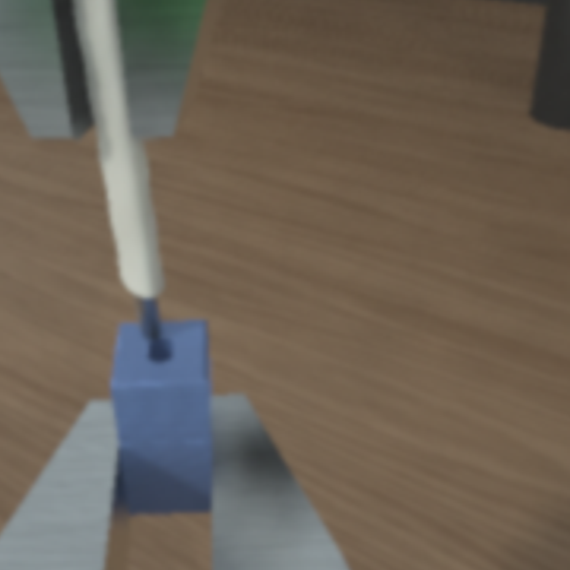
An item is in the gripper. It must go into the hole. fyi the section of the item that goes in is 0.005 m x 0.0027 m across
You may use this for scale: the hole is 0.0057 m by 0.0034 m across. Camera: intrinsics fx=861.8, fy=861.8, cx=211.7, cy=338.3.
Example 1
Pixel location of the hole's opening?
[160, 350]
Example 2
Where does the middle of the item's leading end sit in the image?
[150, 331]
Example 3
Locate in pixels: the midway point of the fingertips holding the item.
[116, 129]
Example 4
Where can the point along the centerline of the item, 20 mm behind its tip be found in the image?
[130, 201]
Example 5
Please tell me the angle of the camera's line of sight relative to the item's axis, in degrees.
57
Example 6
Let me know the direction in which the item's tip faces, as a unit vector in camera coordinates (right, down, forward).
[0.09, 0.82, 0.57]
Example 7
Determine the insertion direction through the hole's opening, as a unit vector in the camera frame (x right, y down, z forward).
[0.05, 0.82, 0.57]
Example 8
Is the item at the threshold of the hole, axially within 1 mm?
Yes
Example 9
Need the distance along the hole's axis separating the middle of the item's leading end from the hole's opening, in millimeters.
0.2
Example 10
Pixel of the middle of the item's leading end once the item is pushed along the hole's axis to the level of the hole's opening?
[151, 332]
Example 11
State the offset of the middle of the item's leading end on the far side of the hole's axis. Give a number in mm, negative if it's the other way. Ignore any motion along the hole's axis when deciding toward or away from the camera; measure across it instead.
4.5
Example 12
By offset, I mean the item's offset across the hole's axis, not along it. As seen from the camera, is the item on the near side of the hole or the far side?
far
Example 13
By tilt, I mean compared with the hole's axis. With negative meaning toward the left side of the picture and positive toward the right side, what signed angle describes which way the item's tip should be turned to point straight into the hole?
-2°
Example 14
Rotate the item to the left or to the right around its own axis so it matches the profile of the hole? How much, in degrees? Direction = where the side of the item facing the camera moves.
Hard to tell from this view: somewhere between 33° left and 3° right. I'd look again from closer, or from another side.
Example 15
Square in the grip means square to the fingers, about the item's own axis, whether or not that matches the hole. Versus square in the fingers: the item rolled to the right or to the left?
Right
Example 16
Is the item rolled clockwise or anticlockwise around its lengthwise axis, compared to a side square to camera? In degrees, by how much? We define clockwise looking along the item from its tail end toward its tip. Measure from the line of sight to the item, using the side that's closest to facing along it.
Unclear from this view: probably between 17° clockwise and 19° anticlockwise. I'd look again from closer, or from another side.
